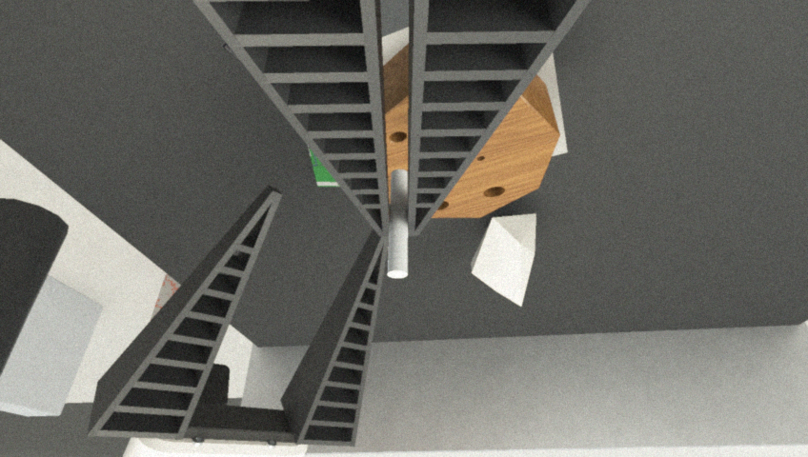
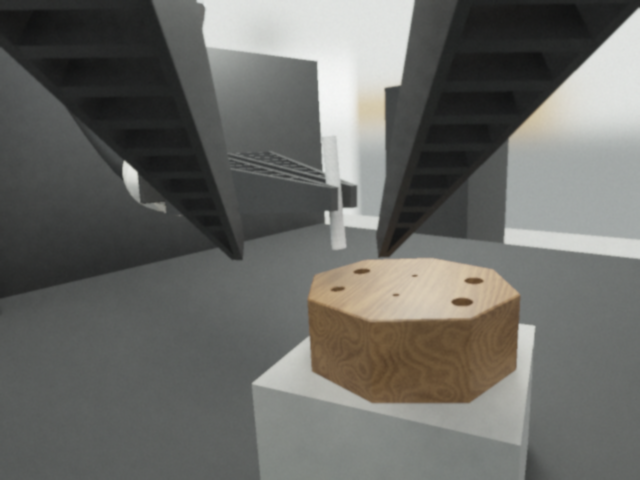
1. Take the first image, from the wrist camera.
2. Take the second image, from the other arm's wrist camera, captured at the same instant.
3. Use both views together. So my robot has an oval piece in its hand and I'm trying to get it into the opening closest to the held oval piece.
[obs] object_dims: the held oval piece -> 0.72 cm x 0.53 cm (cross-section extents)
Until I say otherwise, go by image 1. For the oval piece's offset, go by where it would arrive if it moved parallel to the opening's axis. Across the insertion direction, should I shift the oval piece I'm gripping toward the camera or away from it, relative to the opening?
I should shift it toward the camera.
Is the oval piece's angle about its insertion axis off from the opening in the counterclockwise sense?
No.
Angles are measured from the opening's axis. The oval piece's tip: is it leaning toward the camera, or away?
away
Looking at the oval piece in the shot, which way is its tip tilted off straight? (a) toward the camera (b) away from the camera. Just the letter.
b
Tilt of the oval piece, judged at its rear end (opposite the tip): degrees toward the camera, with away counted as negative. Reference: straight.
3°
